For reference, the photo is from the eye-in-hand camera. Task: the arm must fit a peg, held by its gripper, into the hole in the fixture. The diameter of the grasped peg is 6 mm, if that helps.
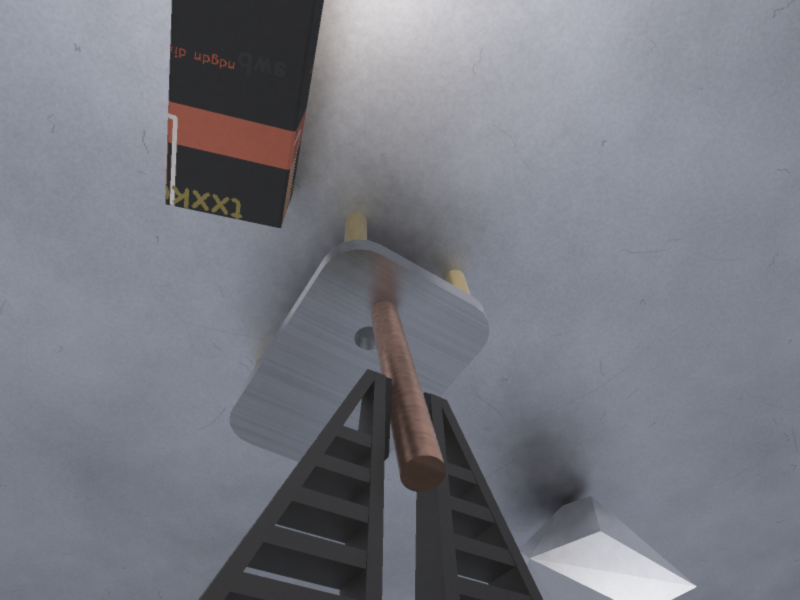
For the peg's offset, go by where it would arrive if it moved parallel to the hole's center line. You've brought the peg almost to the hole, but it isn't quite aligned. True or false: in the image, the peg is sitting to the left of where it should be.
False
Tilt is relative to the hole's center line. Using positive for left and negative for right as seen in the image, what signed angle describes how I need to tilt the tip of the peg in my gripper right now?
-4°
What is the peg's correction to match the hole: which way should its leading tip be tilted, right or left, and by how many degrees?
Right, 4 degrees
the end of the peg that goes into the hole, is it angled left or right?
left
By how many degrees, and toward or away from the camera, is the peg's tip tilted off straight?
8 degrees, away from the camera.
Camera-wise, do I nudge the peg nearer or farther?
farther
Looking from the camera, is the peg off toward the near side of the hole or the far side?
Near side
